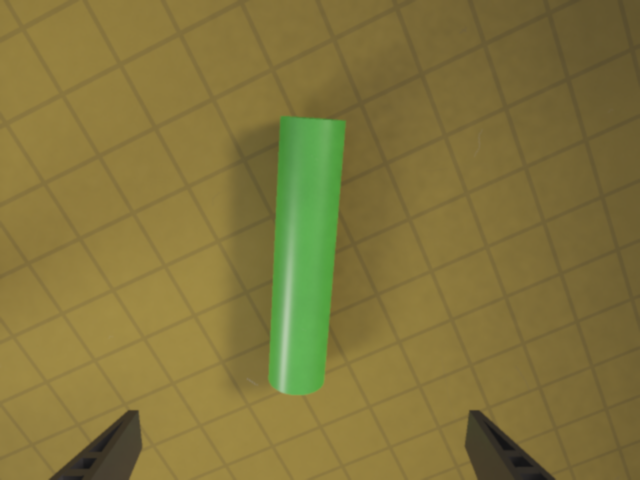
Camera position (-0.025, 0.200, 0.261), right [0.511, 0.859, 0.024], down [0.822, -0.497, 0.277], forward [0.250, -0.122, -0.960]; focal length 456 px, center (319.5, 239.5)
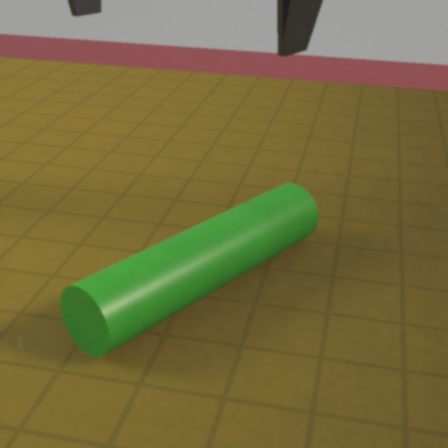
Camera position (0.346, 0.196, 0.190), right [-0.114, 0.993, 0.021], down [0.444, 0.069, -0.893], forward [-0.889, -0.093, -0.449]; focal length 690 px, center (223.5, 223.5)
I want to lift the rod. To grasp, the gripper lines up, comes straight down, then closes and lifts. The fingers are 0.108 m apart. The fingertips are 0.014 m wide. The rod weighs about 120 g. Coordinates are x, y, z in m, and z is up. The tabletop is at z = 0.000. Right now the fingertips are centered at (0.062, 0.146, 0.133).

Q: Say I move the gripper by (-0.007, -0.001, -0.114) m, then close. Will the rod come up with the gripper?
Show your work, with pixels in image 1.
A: Open fingertips: (202, 284) and (392, 285)
Their height above the table: 0.019 m
Way in: clear.
The fingers overlap it by 0.015 m from their tips.
Width at the pads: 0.034 m
Once gripped, the pads press on it about 5° from head-on.
Weight: about 120 g
Center of mass: (304, 259), 0.015 m horizontally from the middle of where it's gripped
The pads can hold that.
Answer: Yes.
